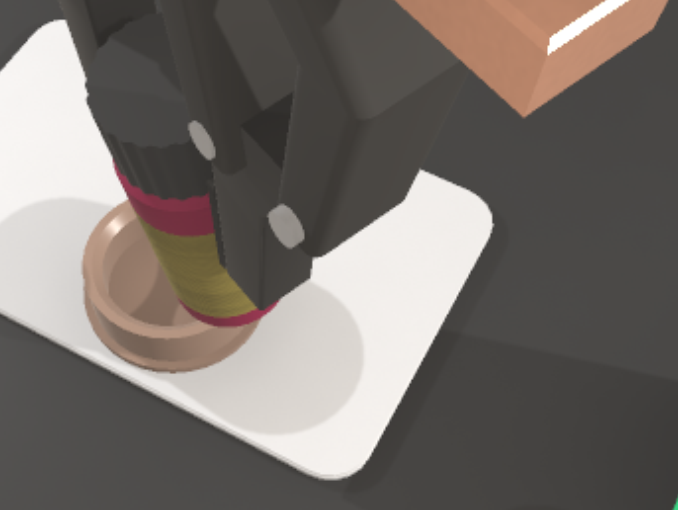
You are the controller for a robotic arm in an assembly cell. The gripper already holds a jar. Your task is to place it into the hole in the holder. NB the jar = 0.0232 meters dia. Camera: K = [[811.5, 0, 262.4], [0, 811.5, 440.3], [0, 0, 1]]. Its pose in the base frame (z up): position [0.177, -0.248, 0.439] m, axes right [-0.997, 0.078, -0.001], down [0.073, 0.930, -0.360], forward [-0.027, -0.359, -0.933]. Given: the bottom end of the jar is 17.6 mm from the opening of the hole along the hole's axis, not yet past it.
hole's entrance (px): (170, 260)
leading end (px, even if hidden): (232, 278)
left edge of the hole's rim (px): (100, 269)
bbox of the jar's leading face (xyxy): [185, 235, 280, 322]
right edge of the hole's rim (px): (238, 252)
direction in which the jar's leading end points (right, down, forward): [0.12, 0.28, 0.95]
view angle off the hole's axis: 34 deg
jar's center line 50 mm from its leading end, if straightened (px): (219, 84)
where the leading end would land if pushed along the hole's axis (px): (235, 322)
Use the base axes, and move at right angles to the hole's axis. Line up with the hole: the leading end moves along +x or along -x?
+x
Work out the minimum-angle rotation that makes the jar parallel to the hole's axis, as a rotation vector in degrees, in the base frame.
[4, -7, 0]
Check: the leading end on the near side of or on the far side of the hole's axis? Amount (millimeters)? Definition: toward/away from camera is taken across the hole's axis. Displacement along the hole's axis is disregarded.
near side, 18 mm
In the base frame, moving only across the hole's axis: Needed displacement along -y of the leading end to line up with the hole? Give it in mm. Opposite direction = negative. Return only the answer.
17
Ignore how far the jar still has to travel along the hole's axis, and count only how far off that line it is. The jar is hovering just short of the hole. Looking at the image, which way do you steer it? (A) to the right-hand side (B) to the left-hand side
B
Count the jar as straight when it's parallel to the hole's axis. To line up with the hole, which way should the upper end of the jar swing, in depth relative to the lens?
Away from the lens
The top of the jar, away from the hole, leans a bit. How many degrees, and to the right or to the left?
8° to the left
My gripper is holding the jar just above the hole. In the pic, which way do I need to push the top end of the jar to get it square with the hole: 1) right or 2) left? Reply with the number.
1
